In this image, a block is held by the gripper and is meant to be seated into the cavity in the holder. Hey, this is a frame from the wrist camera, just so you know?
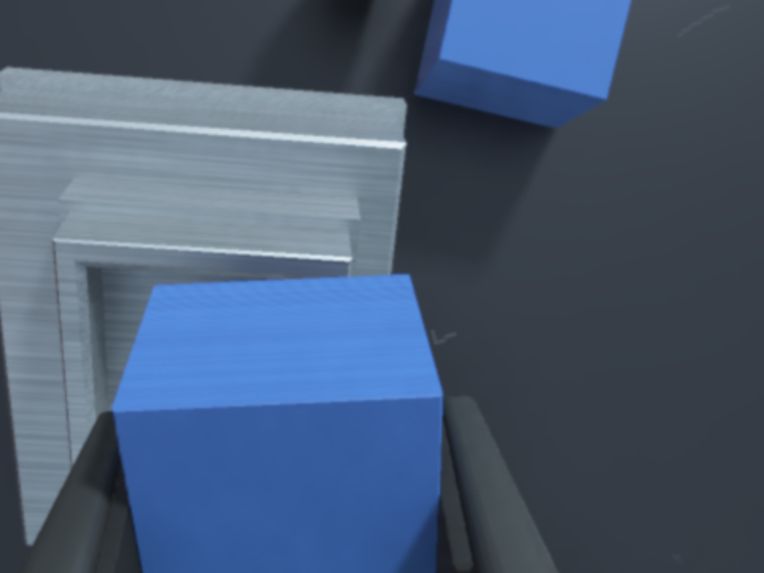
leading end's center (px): (289, 391)
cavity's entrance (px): (202, 381)
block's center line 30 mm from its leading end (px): (288, 501)
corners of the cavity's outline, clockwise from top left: (84, 269), (320, 284), (306, 479), (97, 468)
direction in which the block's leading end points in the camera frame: [-0.04, -0.52, 0.85]
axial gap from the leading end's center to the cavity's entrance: 20 mm
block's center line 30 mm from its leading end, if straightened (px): (286, 501)
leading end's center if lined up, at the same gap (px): (191, 438)
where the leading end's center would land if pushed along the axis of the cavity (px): (291, 338)
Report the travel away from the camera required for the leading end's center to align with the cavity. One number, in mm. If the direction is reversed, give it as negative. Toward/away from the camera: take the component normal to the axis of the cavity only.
11
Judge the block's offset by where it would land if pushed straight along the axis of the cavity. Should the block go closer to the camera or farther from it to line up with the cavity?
Farther
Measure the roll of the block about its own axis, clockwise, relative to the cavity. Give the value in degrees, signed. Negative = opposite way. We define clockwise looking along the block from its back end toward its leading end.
-6
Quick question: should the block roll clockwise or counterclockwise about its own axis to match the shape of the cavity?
clockwise
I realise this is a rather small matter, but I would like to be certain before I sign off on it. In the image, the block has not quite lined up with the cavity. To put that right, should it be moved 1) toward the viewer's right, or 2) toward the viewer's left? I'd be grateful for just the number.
2
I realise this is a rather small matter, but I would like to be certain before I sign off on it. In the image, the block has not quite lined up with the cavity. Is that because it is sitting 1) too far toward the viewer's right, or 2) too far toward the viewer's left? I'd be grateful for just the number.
1
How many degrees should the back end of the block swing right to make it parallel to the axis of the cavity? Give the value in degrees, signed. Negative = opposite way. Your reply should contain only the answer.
0
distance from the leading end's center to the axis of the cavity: 18 mm
